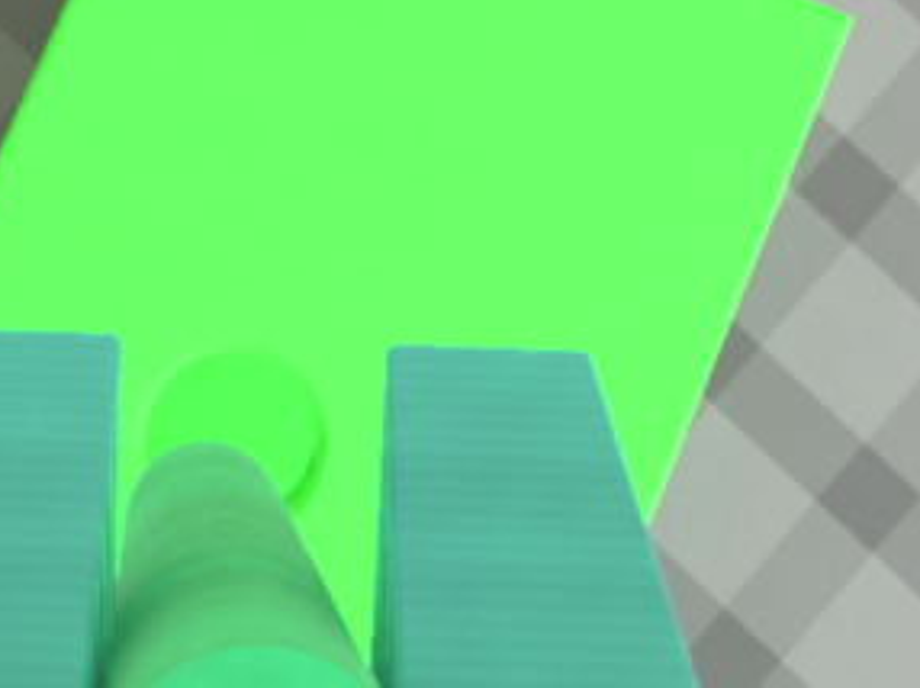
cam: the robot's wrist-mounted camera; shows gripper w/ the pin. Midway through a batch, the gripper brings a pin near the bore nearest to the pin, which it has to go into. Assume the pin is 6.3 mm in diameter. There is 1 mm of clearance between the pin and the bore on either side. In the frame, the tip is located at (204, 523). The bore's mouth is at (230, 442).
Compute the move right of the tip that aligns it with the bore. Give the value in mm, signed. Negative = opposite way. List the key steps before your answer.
Tip at (204, 523), bore at (230, 442)
Gap along the axis ≈ 31.3 mm
Pushed straight in, it lands at (215, 446)
Its miss has a component of 15.6 px left
Scale that way ≈ 20.93 px/mm
Offset = 15.6 / 20.93 = 0.7 mm
So: 0.7
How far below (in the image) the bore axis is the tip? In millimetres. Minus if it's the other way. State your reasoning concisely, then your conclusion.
Tip at (204, 523), bore at (230, 442)
Gap along the axis ≈ 31.3 mm
Pushed straight in, it lands at (215, 446)
Its miss has a component of 3.9 px down in the image
Scale that way ≈ 21.68 px/mm
Offset = 3.9 / 21.68 = 0.2 mm
So: 0.2
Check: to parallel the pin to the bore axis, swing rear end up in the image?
no
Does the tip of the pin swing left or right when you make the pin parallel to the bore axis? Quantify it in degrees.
right, 2 degrees
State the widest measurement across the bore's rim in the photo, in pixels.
179 px
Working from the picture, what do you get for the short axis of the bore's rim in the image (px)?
172 px
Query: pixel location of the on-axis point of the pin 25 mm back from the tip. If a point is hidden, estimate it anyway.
(215, 586)
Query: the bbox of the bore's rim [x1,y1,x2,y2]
[144, 353, 317, 532]
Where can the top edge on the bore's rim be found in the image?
(231, 353)
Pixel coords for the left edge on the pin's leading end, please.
(123, 524)
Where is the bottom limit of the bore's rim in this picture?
(230, 532)
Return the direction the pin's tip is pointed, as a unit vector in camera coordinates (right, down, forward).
[-0.04, 0.23, 0.97]
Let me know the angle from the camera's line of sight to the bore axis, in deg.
5 degrees
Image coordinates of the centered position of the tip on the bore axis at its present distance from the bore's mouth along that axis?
(223, 519)
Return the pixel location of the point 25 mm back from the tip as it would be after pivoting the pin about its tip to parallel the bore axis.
(190, 617)
